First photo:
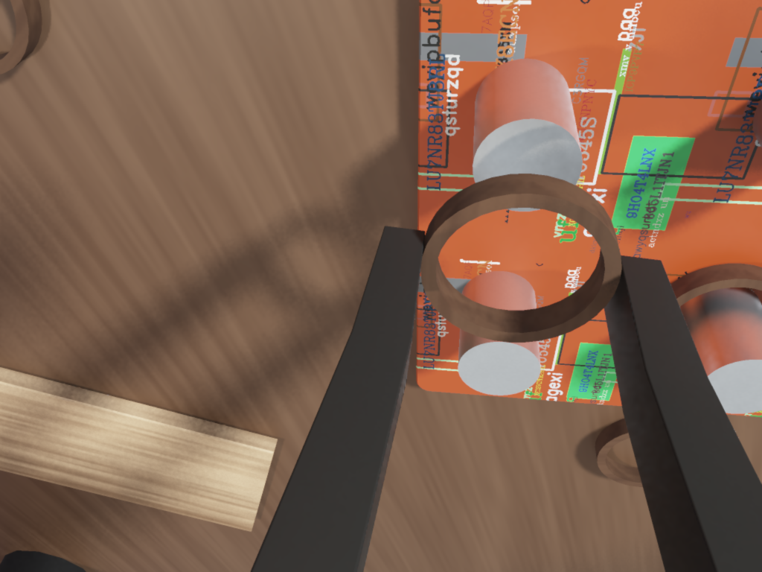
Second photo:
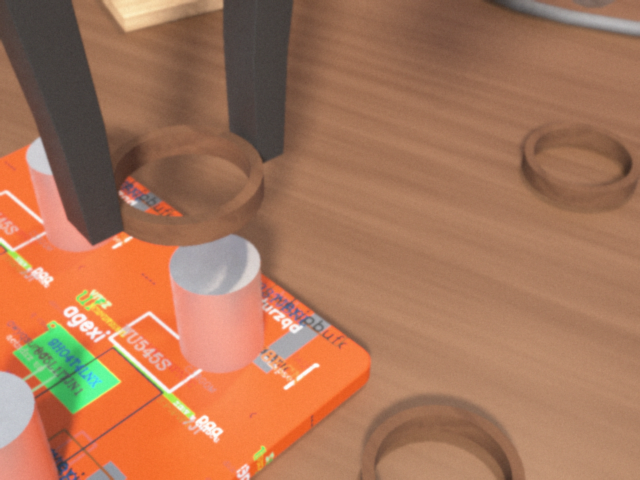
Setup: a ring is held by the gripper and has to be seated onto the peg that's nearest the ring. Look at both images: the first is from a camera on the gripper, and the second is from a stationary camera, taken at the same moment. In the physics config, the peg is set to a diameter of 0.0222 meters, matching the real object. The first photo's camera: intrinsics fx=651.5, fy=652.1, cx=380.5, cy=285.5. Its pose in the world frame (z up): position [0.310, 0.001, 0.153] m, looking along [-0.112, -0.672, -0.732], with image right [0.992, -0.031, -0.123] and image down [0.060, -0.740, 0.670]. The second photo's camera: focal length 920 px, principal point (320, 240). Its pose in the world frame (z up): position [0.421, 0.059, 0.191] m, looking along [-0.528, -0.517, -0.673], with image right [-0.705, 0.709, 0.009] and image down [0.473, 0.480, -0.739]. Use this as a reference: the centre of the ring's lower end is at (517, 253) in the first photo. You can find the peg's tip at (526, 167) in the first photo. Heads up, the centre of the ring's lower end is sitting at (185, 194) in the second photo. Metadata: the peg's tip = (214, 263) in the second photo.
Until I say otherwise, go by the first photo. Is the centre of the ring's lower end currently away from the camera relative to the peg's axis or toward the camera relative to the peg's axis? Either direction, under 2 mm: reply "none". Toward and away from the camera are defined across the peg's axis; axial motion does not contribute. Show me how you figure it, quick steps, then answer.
The first photo: leading end at (517, 253), peg at (526, 167)
The second photo: leading end at (185, 194), peg at (214, 263)
Let g be the gap along the axis, d the offset away from the first photo's camera, and s the offset to the right in the first photo
s ≈ -2.9 mm
In the first photo it looks 16.7 mm out along the axis: 0.53 g + 0.85 d + 0.02 s = 16.7
In the second photo it looks -5.5 mm across the axis (right is positive): -0.72 d - 0.7 s = -5.5
Solving: g = 14.8 mm, d = 10.5 mm
So: Away
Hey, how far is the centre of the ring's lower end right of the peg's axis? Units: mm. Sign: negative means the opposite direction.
-2.9
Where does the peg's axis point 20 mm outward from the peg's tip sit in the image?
(531, 226)
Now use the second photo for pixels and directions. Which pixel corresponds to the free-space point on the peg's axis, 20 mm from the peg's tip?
(208, 200)
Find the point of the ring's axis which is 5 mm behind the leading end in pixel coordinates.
(183, 177)
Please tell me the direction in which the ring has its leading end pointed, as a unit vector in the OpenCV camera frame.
[-0.01, 0.74, 0.67]
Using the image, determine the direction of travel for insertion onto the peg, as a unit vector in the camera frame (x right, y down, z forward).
[-0.01, 0.74, 0.67]
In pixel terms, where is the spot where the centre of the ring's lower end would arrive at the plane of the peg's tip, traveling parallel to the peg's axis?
(190, 239)
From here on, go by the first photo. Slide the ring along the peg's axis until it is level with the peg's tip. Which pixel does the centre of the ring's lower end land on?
(515, 210)
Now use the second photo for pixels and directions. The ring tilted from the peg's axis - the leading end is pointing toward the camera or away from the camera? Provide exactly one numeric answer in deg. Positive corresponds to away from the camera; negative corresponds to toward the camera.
0
